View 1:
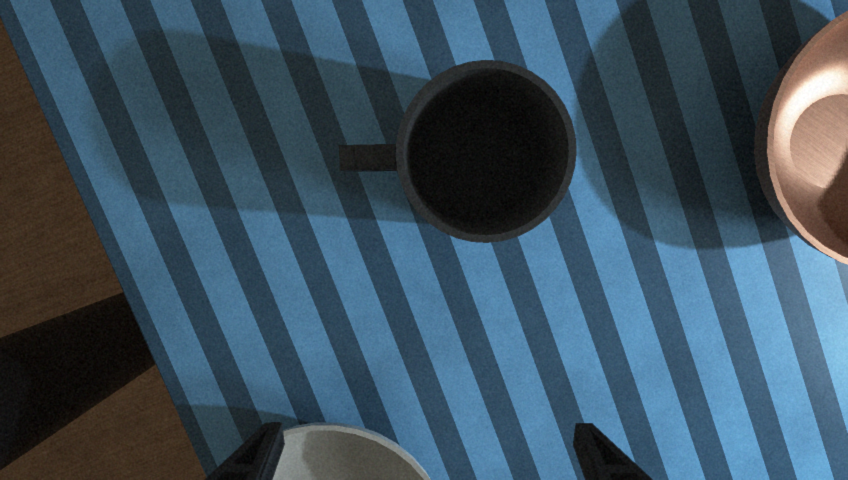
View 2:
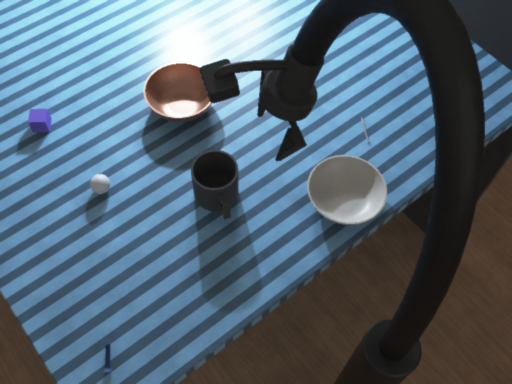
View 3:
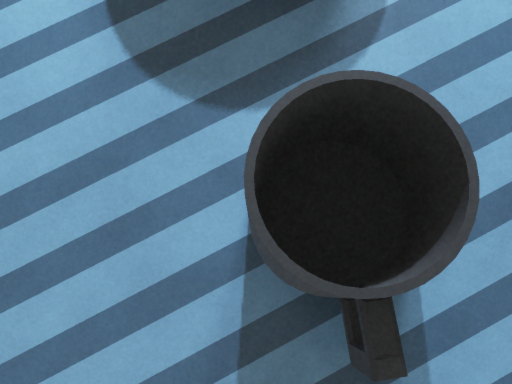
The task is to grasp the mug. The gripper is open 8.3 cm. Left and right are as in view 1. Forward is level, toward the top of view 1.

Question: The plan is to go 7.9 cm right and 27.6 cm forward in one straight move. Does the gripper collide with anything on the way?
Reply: No
